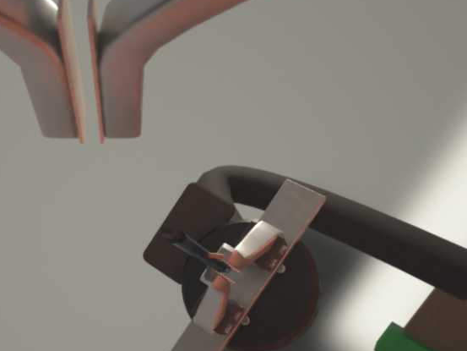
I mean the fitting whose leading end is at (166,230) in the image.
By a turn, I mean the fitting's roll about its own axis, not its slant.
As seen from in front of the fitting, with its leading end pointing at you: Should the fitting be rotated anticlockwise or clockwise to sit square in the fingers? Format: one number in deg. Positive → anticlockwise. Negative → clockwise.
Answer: -24
